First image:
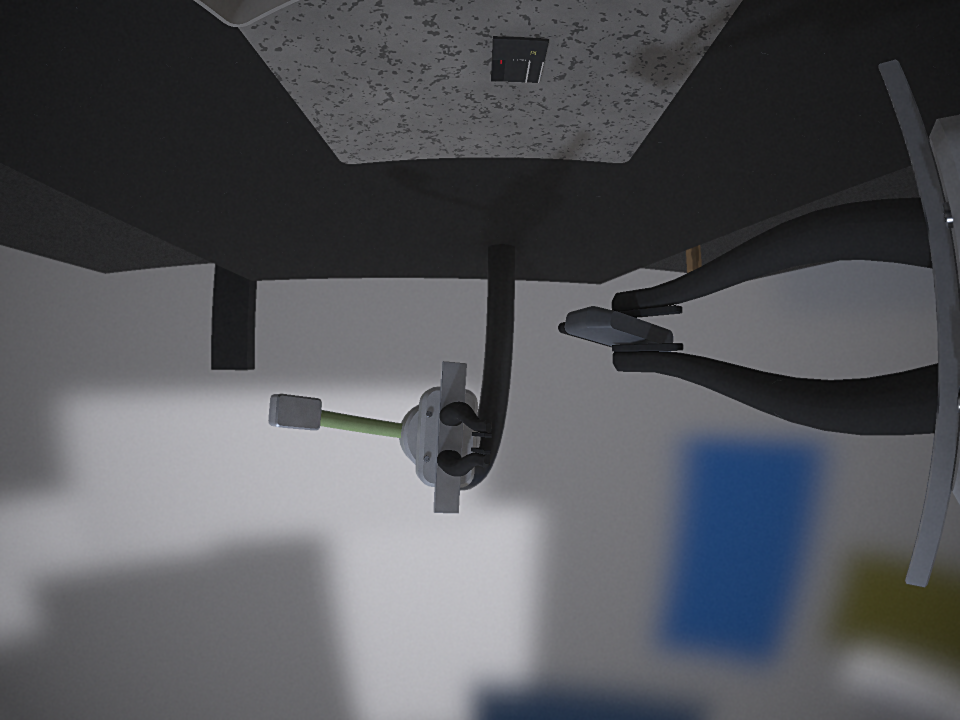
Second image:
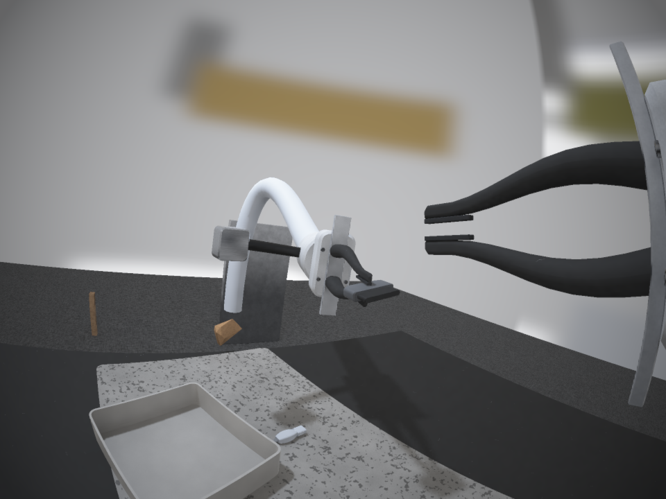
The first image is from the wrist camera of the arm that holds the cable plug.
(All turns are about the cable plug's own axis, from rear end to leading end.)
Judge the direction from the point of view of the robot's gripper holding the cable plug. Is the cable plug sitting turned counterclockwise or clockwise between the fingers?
clockwise
